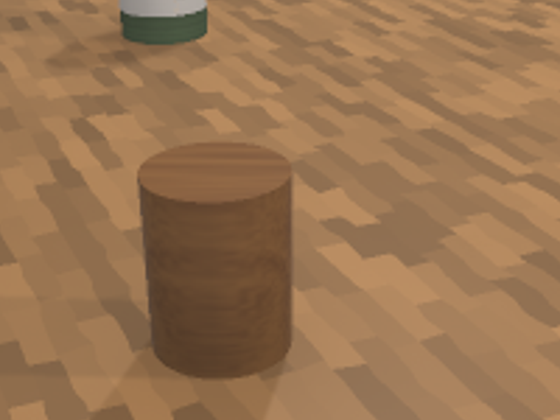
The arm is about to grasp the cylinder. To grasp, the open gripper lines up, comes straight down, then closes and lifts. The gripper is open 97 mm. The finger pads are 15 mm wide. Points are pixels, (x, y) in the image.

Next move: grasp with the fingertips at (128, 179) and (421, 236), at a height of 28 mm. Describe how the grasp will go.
The fingers miss it, and close on air.
